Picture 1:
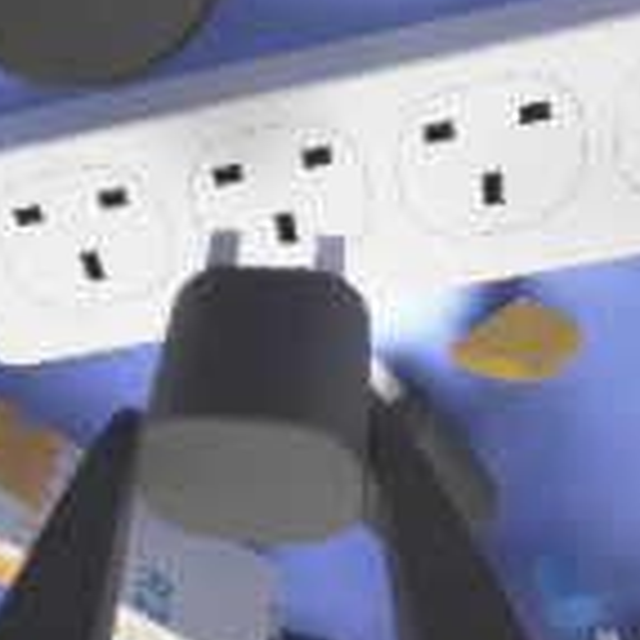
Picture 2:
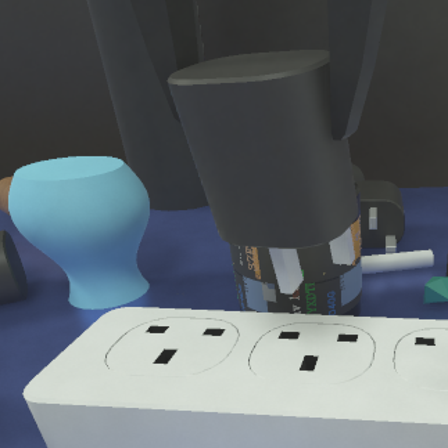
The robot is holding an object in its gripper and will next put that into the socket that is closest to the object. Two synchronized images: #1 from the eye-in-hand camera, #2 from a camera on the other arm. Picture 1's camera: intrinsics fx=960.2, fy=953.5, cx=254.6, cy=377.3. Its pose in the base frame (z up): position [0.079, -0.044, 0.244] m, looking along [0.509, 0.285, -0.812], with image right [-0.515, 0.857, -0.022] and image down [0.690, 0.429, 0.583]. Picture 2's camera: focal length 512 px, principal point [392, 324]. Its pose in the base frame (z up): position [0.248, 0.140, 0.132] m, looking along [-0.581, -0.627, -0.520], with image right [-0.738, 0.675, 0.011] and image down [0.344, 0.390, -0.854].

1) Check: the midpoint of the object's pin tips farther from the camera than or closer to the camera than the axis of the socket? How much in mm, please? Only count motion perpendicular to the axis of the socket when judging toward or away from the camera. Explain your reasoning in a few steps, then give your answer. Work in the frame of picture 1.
Picture 1: tip at [278, 274], socket at [280, 201]
Picture 2: tip at [302, 274], socket at [313, 350]
Let g be the gap along the axis, d the offset away from picture 1's camera, and s the offset to the right in picture 1
s ≈ -0.3 mm
In picture 1 it looks 15.8 mm out along the axis: 0.43 g + 0.9 d = 15.8
In picture 2 it looks 24.8 mm out along the axis: 0.83 g - 0.5 d - 0.24 s = 24.8
Solving: g = 31.3 mm, d = 2.6 mm
Final answer: 2.6 mm farther
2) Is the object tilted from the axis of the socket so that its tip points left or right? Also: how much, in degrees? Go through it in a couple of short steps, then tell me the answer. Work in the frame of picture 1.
Tip at [278, 274]
50 mm back along its center line: [255, 437]
If it were straight, that would be at [278, 412]
The difference has a component of 22.5 px left
At about 5.56 px/mm, that's 22.5 / 5.56 = 4.0 mm
Its rear end leans asin(4.0 / 50) = 5° that way, so its tip points right
Final answer: 5° right
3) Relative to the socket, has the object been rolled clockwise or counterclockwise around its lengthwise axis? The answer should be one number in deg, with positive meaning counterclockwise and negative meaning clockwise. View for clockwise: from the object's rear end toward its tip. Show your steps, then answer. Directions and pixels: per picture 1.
Across its tip, its midline runs from [215, 270] to [343, 277]
Matched to the socket, that would run from [217, 282] to [342, 266]
So it's rolled about 13° clockwise
Final answer: -13
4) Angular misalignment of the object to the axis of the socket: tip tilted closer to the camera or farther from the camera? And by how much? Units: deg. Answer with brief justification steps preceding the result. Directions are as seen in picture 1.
Tip at [278, 274]
50 mm back along its center line: [255, 437]
If it were straight, that would be at [278, 412]
The difference has a component of 27.0 px farther from the camera
At about 4.33 px/mm, that's 27.0 / 4.33 = 6.2 mm
Its rear end leans asin(6.2 / 50) = 7° that way, so its tip points closer to the camera
Final answer: 7° closer
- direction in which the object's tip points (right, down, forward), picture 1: [0.10, -0.68, 0.73]
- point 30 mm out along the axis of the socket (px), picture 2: [307, 275]
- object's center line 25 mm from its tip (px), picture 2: [285, 202]
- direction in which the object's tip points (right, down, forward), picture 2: [0.10, 0.80, 0.60]
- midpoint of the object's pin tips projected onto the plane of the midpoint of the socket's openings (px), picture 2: [309, 354]
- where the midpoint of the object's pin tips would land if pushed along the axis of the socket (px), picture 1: [279, 211]
